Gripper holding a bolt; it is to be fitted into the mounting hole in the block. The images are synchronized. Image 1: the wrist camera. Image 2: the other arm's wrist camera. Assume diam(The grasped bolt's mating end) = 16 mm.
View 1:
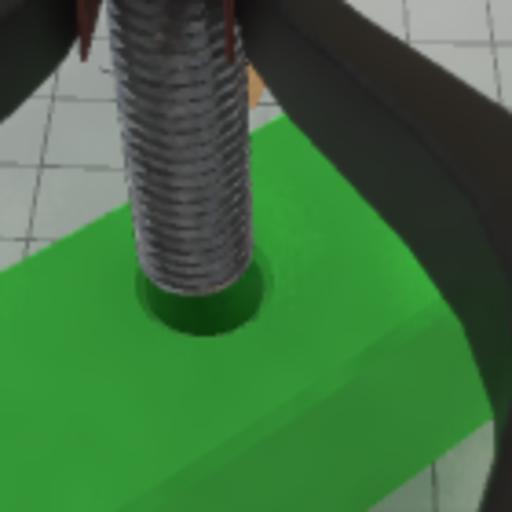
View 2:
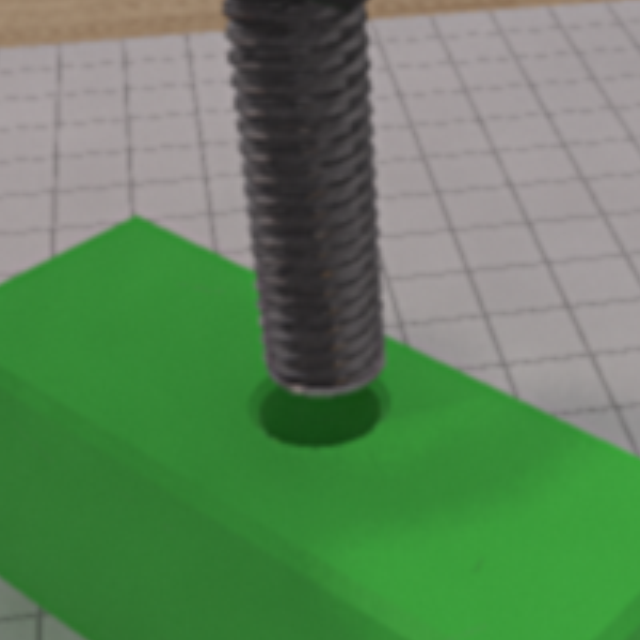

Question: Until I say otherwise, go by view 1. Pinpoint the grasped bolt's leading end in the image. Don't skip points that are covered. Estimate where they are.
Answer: x=194, y=251
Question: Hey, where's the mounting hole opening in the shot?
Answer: x=204, y=281
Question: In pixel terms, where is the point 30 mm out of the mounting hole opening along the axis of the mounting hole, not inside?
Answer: x=197, y=136
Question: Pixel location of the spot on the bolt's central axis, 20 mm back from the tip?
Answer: x=187, y=155
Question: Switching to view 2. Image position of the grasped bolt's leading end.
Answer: x=326, y=365
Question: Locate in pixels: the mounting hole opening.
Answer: x=319, y=403
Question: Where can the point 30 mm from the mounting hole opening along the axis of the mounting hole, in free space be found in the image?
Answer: x=302, y=193
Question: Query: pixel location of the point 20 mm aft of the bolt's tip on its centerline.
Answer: x=313, y=224
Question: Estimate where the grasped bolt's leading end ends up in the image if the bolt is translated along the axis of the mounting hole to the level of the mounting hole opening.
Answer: x=328, y=396
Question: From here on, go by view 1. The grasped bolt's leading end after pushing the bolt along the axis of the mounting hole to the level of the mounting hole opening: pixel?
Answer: x=196, y=273
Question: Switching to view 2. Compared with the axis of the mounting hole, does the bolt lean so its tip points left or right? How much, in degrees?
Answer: 1° right
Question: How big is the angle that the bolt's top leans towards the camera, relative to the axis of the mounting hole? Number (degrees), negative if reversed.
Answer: -1
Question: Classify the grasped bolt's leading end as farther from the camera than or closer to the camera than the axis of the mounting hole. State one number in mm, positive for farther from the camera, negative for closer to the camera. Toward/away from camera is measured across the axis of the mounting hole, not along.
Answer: +1.3
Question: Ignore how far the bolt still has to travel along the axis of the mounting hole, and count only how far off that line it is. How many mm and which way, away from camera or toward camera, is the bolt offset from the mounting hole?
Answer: 1.3 mm away from the camera.
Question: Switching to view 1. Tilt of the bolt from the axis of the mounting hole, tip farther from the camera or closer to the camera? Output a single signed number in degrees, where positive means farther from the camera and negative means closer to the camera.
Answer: 0
